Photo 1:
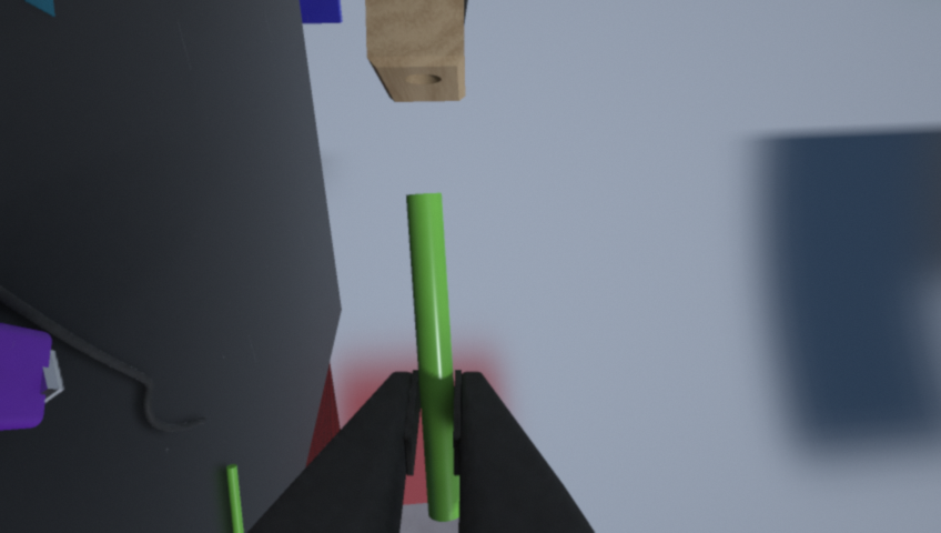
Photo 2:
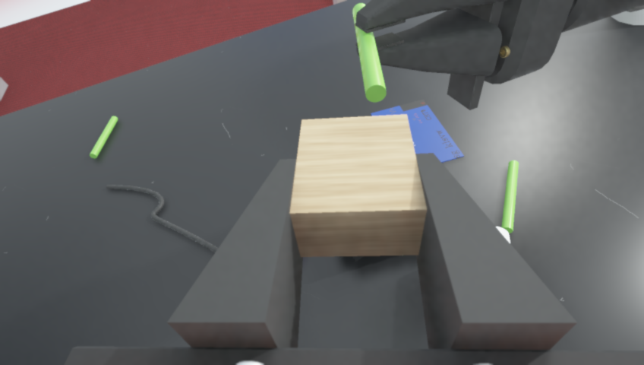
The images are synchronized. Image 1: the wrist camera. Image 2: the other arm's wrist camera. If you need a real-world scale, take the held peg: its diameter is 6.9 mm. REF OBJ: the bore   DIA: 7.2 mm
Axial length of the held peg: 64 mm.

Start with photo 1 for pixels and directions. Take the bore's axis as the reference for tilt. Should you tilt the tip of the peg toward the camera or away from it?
away
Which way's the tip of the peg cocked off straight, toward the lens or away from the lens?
Toward
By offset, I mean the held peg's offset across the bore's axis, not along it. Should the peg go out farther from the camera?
Yes
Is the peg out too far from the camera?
No
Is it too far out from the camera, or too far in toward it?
Too far in toward the camera, 3 mm.
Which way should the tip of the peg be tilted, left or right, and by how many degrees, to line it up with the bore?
Right, 3 degrees
